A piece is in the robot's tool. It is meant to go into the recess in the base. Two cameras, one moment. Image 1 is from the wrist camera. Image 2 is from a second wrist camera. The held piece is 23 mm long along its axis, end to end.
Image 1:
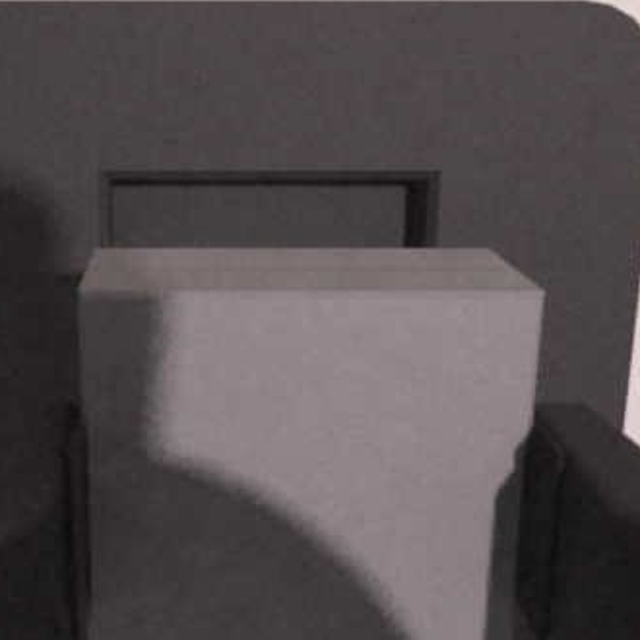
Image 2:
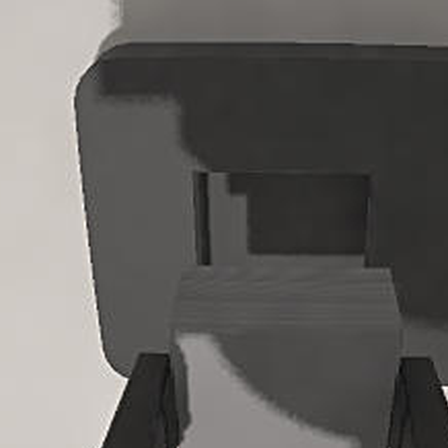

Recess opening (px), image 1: [265, 337]
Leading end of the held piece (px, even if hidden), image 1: [286, 433]
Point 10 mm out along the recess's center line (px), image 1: [270, 354]
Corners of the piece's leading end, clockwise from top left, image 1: [100, 253], [481, 253], [455, 598], [108, 598]
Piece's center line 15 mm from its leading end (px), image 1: [297, 480]
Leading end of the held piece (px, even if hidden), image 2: [285, 348]
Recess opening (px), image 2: [285, 252]
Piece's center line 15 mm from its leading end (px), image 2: [284, 393]
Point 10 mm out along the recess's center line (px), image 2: [284, 272]
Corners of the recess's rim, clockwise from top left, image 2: [197, 174], [374, 176], [364, 323], [204, 321]
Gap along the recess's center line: 43.4 mm
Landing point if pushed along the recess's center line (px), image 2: [286, 251]
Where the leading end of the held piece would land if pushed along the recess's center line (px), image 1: [263, 340]
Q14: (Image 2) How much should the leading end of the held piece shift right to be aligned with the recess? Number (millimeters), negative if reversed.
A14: -0.3
